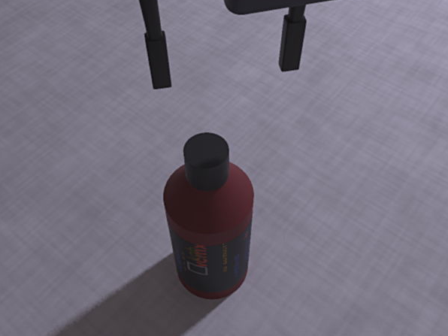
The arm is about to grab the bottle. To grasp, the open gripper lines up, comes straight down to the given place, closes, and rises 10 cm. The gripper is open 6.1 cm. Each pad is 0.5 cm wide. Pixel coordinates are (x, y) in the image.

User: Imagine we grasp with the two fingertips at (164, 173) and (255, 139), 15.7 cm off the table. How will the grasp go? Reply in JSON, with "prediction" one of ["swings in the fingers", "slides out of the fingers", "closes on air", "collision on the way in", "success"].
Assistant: {"prediction": "success"}
